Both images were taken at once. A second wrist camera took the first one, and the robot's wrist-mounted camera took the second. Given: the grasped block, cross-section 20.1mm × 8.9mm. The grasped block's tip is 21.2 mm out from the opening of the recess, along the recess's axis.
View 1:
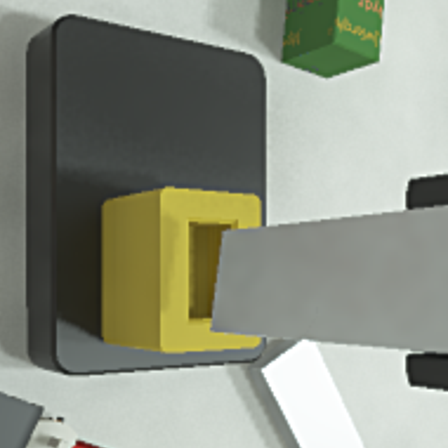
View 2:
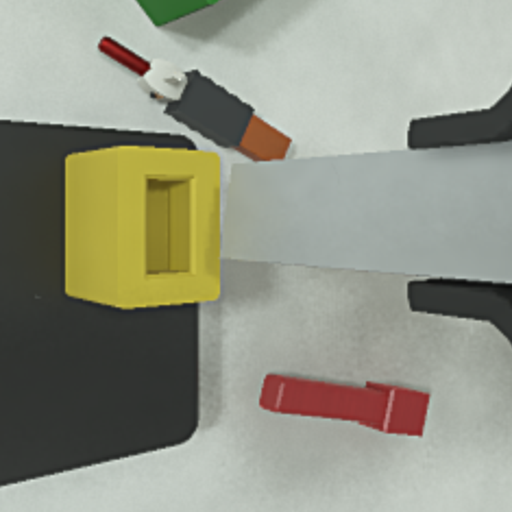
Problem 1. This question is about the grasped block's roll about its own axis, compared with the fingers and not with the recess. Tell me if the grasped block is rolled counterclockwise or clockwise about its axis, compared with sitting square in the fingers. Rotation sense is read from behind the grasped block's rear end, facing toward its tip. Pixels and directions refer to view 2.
Clockwise
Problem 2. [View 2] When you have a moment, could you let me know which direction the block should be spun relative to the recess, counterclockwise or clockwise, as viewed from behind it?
Counterclockwise
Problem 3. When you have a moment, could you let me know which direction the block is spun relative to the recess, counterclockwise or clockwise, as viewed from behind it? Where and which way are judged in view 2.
Clockwise
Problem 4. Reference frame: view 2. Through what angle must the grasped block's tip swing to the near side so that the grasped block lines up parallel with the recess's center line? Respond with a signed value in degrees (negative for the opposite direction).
-1.3
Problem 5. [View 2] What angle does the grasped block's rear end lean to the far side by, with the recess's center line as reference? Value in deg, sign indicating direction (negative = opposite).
1.3
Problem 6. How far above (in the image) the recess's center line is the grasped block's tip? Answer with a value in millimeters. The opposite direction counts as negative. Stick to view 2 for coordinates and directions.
3.1
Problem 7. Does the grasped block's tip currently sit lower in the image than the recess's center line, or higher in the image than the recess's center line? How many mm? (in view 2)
3.1 mm higher
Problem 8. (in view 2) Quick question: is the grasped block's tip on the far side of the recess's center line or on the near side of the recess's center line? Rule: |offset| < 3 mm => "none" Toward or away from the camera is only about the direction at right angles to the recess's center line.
Far side
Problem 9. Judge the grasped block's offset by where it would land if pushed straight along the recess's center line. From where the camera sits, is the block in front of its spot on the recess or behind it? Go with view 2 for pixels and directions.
behind
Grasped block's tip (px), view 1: (236, 284)
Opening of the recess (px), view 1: (212, 270)
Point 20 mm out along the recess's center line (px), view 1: (259, 269)
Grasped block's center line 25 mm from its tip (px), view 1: (304, 283)
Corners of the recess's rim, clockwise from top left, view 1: (191, 221), (233, 223), (233, 318), (191, 319)
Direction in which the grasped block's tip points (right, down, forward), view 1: [-0.66, 0.00, 0.75]
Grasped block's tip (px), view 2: (243, 213)
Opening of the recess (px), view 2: (171, 226)
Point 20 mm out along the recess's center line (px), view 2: (214, 227)
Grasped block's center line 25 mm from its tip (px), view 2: (314, 214)
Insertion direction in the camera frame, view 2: [-0.70, 0.00, 0.71]
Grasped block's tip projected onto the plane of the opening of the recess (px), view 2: (196, 213)
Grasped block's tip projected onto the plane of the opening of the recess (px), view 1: (187, 284)
